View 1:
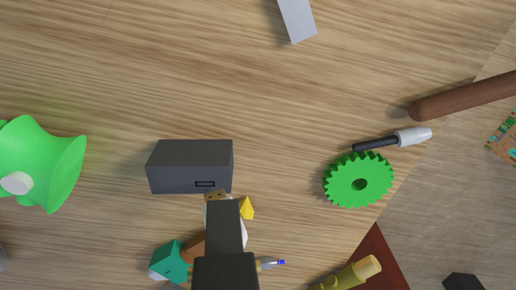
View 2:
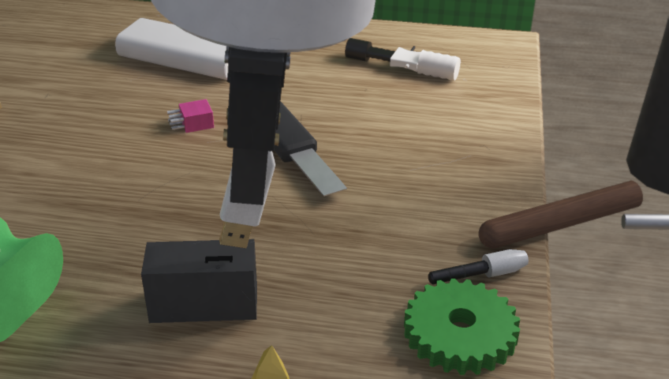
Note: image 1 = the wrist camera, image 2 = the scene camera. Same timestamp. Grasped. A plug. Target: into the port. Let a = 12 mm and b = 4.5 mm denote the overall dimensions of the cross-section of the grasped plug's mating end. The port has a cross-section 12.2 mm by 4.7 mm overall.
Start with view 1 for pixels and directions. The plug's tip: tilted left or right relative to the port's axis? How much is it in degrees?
Left, 13°
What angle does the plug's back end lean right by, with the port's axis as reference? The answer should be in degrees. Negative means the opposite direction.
13
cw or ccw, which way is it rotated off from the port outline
ccw
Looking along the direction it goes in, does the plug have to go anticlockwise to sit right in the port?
No
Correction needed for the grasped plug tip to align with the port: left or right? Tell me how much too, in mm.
Left, 6.6 mm
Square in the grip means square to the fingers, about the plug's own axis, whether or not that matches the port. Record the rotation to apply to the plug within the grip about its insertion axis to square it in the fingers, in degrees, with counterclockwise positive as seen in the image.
-7°
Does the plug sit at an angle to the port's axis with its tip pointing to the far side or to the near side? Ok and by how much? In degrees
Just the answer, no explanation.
Far side, 17°
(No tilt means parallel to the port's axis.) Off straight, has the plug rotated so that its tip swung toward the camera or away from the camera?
Away from the camera
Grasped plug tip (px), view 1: [214, 194]
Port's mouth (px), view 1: [204, 183]
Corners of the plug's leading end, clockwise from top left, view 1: [203, 193], [223, 188], [224, 194], [204, 200]
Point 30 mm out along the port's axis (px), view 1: [196, 223]
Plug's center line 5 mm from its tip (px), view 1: [215, 198]
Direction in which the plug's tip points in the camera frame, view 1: [-0.32, -0.32, 0.89]
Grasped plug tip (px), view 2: [232, 244]
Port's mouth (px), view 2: [218, 259]
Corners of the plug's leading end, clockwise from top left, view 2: [218, 239], [245, 243], [246, 248], [219, 244]
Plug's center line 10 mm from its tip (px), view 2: [237, 224]
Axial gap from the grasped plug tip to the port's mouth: 8.8 mm
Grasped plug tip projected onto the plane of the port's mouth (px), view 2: [233, 259]
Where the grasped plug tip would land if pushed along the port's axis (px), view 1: [215, 184]
